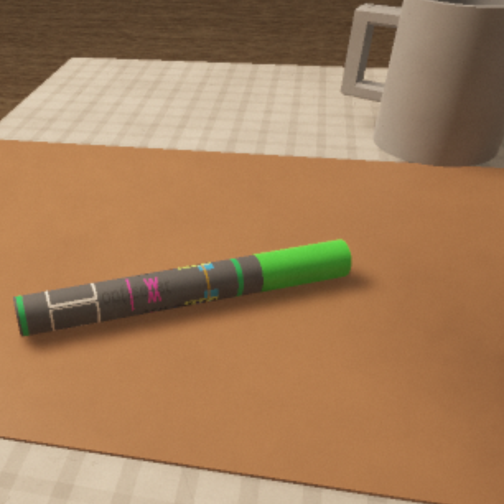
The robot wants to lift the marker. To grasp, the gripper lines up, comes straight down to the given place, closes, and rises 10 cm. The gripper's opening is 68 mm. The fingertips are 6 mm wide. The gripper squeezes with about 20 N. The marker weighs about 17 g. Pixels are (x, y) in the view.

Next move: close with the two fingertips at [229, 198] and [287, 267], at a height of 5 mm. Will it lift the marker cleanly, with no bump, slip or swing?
No.
